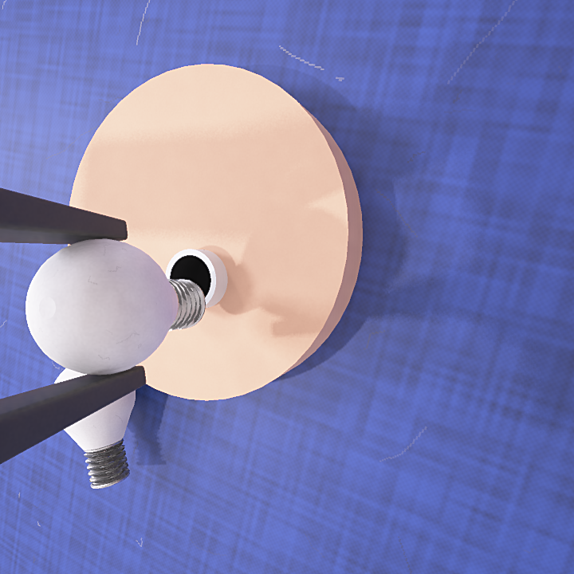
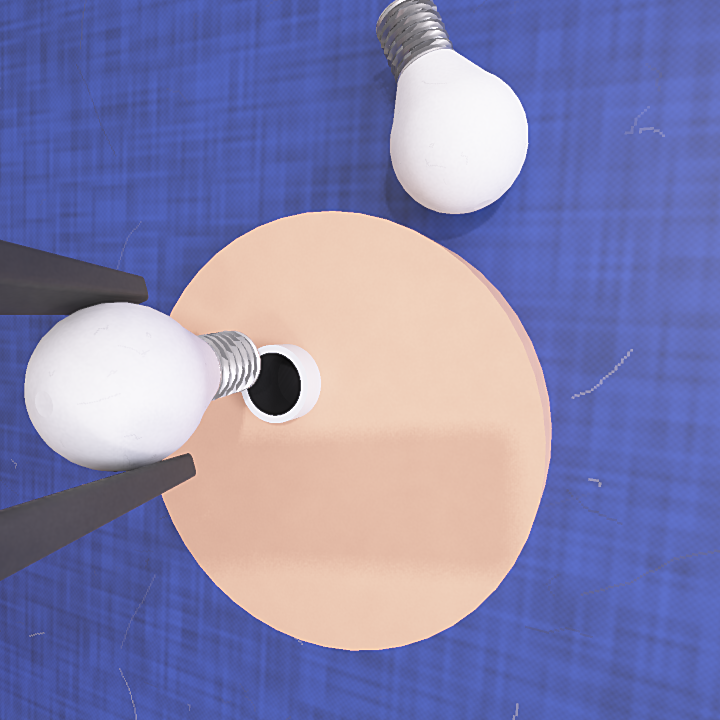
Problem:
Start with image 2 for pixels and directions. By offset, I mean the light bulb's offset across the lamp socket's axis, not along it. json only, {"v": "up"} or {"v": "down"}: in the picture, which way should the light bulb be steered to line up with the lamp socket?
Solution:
{"v": "down"}
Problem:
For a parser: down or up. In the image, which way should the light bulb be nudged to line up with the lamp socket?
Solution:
down
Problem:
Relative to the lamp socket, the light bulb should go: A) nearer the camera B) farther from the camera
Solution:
A
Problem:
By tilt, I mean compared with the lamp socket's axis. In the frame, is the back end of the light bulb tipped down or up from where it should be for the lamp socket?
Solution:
down
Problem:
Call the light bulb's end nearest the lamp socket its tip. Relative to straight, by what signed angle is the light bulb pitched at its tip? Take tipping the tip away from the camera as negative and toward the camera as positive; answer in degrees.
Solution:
+3.2°
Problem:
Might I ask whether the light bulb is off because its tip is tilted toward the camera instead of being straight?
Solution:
Yes
